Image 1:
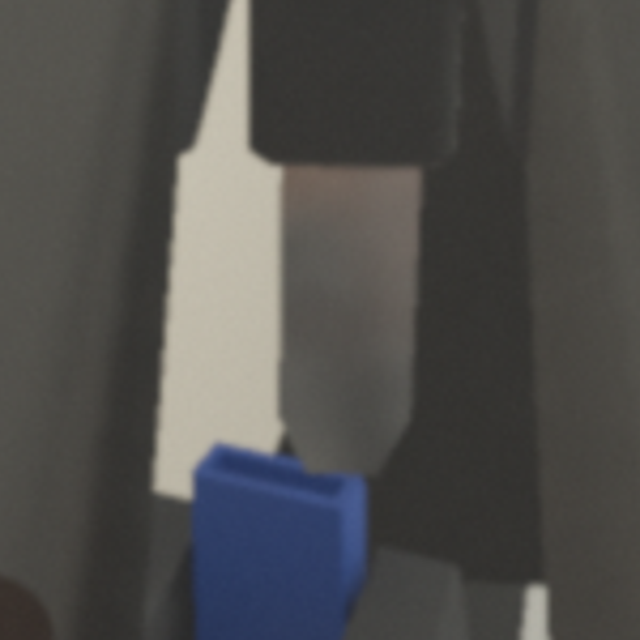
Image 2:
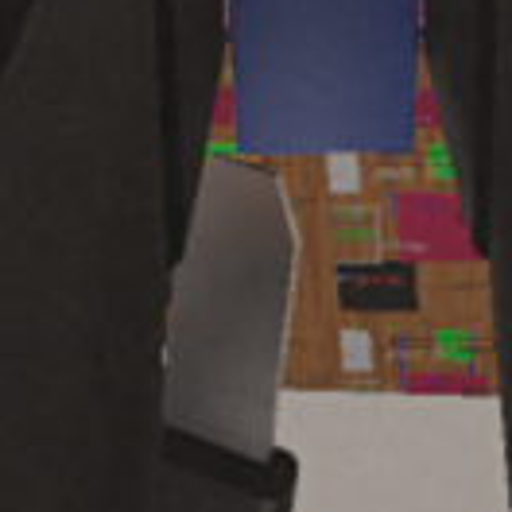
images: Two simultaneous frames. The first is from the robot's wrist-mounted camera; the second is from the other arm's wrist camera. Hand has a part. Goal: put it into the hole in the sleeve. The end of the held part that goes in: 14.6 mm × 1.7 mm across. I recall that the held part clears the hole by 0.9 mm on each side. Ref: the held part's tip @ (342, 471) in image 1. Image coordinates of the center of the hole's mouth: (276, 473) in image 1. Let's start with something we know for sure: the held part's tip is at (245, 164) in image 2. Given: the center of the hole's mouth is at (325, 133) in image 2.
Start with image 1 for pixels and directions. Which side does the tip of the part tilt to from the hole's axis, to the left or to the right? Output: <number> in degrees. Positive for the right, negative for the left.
-2

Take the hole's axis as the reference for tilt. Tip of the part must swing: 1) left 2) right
2

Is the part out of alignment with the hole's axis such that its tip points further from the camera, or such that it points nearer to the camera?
further

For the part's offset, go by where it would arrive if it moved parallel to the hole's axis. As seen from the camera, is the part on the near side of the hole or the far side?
near

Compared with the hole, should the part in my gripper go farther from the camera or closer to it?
It should go farther from the camera.

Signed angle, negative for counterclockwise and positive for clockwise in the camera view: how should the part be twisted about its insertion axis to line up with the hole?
23°

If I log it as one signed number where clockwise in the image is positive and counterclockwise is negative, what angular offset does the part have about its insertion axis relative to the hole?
-23°
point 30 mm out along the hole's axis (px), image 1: (269, 221)
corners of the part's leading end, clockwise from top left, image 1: (307, 468), (377, 469), (377, 475), (307, 474)
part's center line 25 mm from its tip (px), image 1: (347, 279)
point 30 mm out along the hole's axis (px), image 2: (327, 315)
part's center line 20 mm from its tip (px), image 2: (230, 307)
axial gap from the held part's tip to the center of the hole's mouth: 3.0 mm
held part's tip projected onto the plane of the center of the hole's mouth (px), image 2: (244, 143)
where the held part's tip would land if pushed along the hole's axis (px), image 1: (343, 497)

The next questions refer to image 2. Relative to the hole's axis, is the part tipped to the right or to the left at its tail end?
left

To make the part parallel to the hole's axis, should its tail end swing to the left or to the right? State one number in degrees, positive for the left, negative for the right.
-8
